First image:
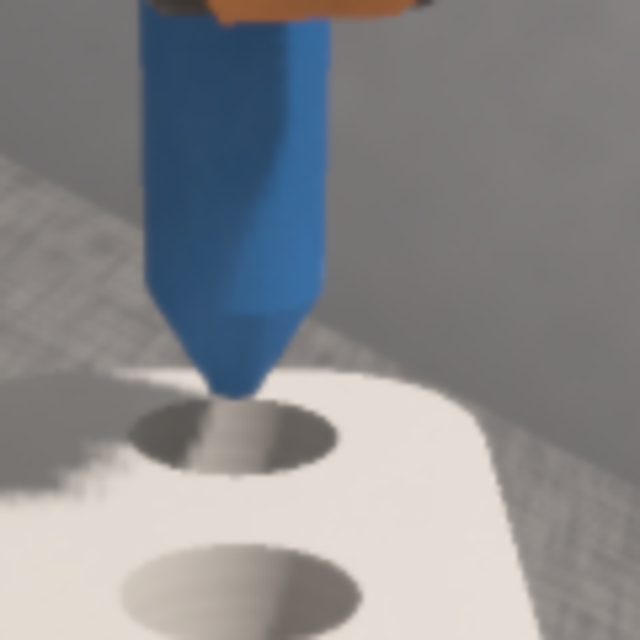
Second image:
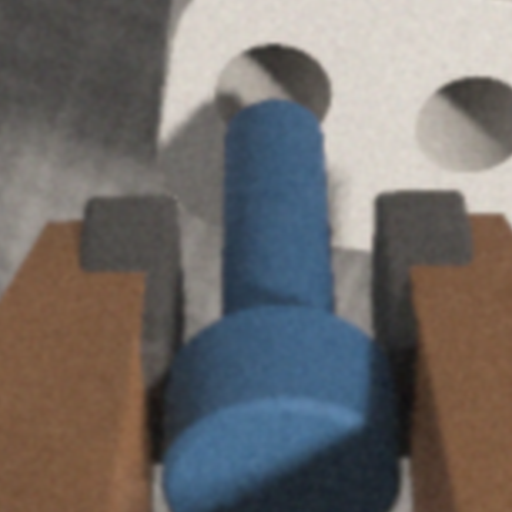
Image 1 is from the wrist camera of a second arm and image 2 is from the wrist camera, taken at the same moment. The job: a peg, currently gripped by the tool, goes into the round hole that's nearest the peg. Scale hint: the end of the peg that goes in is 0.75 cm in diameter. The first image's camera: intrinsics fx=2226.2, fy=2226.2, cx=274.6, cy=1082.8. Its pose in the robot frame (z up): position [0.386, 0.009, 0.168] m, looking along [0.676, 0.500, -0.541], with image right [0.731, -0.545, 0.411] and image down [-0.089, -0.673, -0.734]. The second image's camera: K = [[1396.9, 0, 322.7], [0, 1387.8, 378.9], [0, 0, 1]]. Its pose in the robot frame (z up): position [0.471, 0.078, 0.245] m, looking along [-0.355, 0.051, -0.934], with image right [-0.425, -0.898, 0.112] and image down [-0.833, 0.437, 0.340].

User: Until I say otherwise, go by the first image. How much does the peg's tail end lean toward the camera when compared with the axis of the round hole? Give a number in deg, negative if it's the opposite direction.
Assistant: 0
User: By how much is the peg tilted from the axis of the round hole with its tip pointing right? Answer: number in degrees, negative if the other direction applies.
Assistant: 0
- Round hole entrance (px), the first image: (234,435)
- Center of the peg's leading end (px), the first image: (234,390)
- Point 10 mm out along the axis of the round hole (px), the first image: (234,198)
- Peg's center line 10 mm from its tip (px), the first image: (234,147)
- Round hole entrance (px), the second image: (273,95)
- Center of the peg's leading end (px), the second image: (273,109)
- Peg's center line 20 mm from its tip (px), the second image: (277,271)
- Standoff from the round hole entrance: 0.20 cm
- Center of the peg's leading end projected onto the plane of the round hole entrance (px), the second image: (273,95)
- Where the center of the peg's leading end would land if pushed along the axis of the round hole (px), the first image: (234,435)
